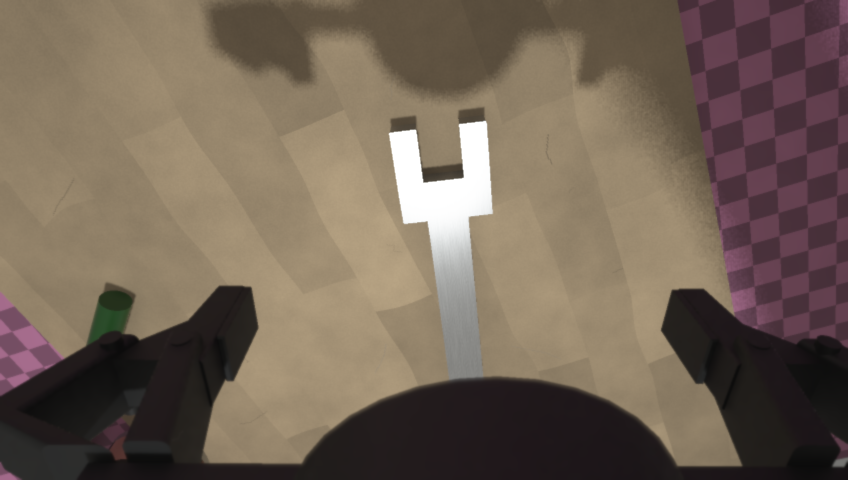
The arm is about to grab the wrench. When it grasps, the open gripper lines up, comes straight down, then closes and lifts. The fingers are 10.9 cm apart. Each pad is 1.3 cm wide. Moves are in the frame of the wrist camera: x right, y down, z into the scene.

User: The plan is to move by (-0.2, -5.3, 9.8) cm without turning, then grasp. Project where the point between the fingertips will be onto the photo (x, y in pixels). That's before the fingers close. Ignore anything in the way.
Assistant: (440, 162)

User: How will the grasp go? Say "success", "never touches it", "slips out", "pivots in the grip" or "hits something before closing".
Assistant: never touches it
